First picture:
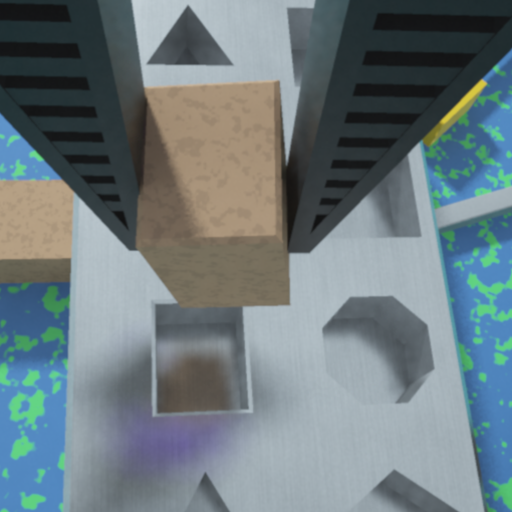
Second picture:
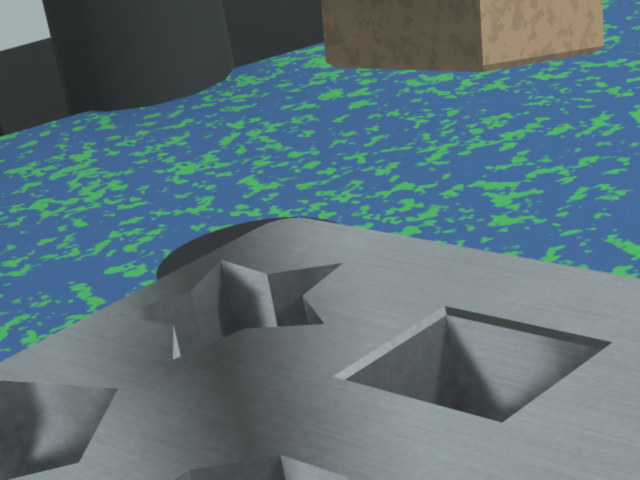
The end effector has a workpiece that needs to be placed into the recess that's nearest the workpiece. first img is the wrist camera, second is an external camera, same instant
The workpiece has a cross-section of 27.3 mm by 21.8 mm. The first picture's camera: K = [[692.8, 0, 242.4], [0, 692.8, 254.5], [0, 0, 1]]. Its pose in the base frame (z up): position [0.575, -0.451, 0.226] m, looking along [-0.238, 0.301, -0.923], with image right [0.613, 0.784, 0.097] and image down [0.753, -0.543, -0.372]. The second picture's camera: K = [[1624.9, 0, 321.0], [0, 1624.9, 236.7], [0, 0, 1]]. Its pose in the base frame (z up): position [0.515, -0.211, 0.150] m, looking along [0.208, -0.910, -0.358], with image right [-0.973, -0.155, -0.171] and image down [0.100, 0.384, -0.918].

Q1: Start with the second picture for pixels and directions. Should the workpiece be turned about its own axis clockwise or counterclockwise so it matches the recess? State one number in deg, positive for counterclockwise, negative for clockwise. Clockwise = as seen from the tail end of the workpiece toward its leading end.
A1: 3

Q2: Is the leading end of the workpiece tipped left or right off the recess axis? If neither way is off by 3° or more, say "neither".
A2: Left

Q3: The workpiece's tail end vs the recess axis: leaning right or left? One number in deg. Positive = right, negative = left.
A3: 5

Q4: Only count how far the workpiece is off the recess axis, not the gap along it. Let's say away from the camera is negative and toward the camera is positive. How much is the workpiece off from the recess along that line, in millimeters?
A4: +12.1 mm

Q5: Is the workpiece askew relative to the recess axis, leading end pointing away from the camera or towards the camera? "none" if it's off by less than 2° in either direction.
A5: Towards

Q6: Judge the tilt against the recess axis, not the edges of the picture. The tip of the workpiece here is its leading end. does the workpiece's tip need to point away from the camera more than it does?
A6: yes

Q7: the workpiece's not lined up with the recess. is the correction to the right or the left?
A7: to the left

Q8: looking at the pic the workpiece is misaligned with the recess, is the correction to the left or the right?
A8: to the left

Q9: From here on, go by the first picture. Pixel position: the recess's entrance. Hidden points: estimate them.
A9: (201, 354)

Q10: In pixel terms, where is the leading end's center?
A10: (236, 243)

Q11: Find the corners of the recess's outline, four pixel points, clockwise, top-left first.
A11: (154, 302), (242, 300), (249, 408), (156, 412)

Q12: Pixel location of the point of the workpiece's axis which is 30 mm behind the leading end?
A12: (217, 184)

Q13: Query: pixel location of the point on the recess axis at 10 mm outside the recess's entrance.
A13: (202, 345)

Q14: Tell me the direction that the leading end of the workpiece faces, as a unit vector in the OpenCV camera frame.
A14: [0.10, 0.31, 0.95]

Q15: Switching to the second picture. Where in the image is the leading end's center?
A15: (463, 60)

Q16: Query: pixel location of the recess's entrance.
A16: (471, 359)

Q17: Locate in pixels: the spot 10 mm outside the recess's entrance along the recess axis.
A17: (461, 296)

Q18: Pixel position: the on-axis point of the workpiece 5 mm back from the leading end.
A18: (460, 20)

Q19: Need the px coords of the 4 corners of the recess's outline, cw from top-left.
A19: (341, 374), (445, 309), (603, 343), (500, 417)

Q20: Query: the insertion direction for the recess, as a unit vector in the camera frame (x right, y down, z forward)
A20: [0.17, 0.92, 0.36]

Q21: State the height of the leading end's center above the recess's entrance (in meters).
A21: 0.0473 m

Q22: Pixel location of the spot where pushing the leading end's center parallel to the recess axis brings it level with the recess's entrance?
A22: (511, 393)

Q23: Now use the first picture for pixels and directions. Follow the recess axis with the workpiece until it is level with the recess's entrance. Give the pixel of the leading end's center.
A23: (220, 311)

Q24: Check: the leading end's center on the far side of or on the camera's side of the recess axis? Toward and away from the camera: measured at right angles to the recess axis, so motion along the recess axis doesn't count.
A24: Far side

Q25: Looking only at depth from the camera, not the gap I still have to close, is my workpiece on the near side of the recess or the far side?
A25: It's on the far side.
